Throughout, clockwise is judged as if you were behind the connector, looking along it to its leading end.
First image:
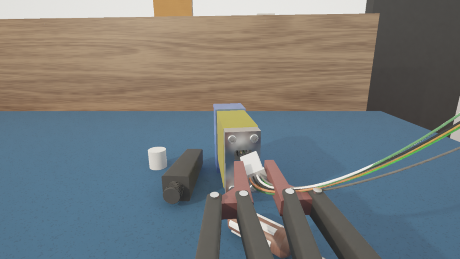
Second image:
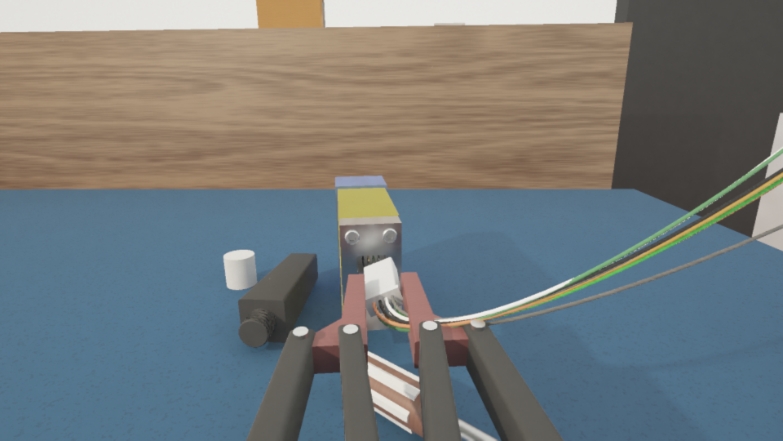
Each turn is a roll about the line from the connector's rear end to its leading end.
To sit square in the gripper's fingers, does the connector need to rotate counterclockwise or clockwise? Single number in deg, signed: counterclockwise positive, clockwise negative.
-22

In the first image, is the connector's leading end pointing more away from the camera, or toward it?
Away
